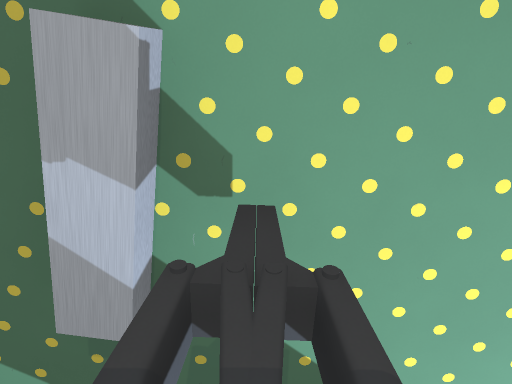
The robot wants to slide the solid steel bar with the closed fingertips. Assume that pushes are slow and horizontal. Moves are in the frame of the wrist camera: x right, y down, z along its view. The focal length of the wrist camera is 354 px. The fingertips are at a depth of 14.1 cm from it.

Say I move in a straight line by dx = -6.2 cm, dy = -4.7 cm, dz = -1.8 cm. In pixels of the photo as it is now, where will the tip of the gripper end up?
(77, 95)

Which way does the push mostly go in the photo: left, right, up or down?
left

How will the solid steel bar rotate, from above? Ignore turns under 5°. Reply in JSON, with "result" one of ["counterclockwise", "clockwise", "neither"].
{"result": "counterclockwise"}
